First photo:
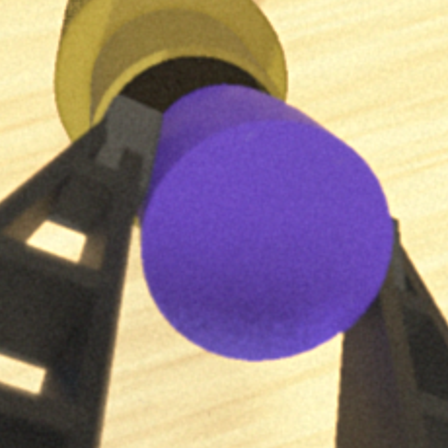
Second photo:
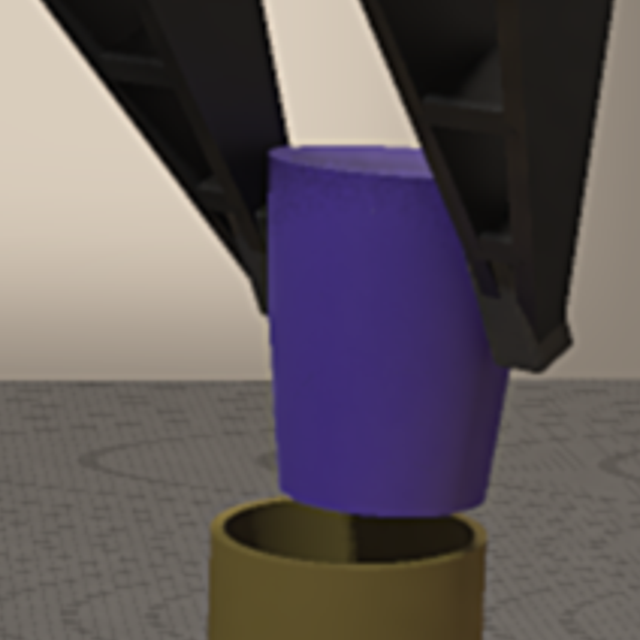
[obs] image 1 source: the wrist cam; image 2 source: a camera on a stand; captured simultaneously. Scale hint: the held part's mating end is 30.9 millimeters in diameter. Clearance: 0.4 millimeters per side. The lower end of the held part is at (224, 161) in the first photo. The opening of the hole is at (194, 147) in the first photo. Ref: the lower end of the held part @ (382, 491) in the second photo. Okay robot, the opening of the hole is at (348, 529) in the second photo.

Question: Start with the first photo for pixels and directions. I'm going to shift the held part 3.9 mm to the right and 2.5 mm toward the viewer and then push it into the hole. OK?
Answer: No. That move goes the wrong way. Shift the held part 3.9 mm to the left and 2.5 mm toward the viewer. Then slide it straight in.
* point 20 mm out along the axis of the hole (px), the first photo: (206, 183)
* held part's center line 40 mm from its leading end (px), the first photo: (268, 241)
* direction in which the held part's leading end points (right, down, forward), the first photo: [-0.24, -0.28, 0.93]
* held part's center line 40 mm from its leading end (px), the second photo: (402, 171)
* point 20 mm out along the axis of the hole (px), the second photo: (354, 372)
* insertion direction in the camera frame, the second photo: [-0.03, 0.99, 0.13]
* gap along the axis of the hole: 5.6 mm
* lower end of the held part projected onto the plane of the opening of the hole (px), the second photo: (380, 535)
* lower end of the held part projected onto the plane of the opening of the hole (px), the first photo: (220, 152)
